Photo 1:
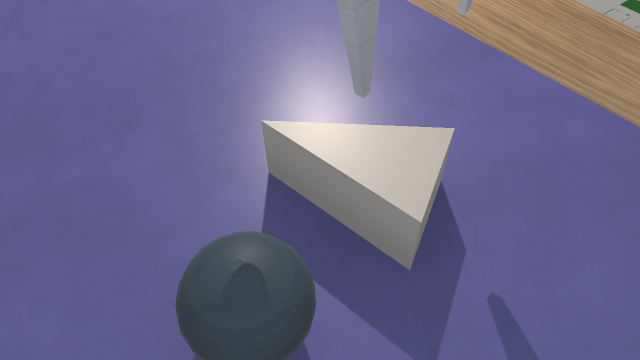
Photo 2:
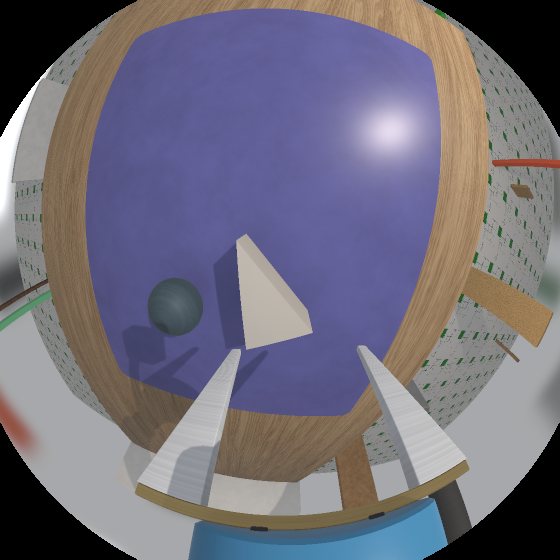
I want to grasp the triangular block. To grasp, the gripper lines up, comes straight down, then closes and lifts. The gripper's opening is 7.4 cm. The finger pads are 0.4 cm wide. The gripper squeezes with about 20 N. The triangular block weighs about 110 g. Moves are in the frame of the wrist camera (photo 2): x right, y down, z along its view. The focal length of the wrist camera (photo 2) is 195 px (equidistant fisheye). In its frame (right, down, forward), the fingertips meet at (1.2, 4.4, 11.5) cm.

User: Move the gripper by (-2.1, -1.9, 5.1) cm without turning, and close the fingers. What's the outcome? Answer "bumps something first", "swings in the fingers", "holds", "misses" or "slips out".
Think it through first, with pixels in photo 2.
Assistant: Open fingertips: (228, 309) and (313, 309)
Their height above the table: 3.5 cm
Way in: clear.
The fingers overlap it by 0.7 cm from their tips.
Width at the pads: 4.6 cm
Once gripped, the pads press on it about 20° from head-on.
Weight: about 110 g
Center of mass: (267, 302), 0.3 cm horizontally from the middle of where it's gripped
The pads can hold that.
Answer: holds
